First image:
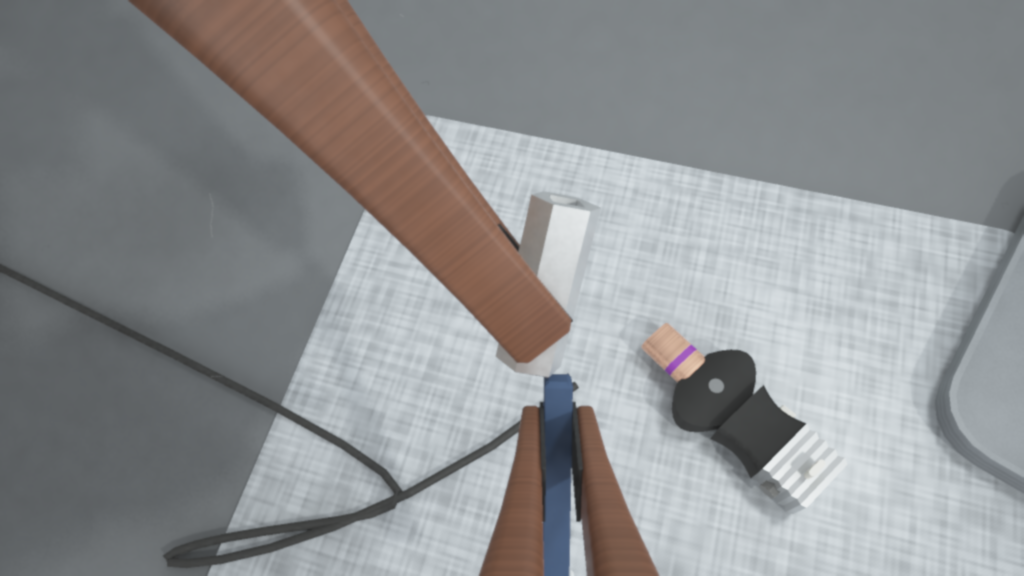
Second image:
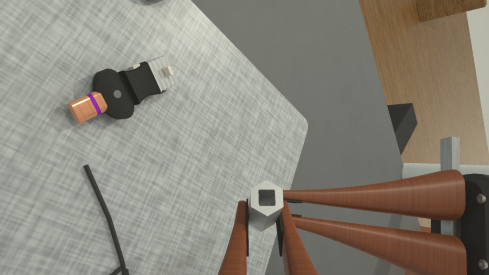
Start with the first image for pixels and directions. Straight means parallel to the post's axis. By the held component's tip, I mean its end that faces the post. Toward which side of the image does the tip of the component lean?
Left
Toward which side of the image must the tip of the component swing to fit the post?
Right
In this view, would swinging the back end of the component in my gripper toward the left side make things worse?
No
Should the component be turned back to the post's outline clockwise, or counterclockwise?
clockwise
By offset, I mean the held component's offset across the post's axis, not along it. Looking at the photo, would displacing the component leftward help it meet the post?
No
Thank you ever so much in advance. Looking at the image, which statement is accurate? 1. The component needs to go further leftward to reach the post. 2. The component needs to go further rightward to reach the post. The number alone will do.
2
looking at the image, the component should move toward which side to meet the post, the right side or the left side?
the right side
